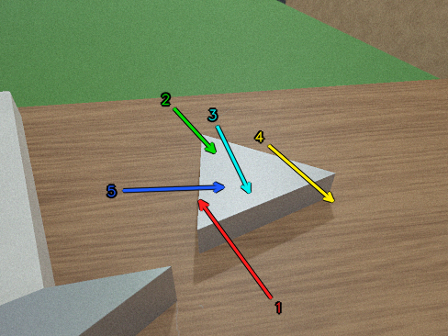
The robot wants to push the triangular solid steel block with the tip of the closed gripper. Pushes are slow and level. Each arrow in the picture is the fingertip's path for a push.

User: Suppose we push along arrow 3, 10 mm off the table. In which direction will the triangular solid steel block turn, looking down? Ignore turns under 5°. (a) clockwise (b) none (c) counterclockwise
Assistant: c
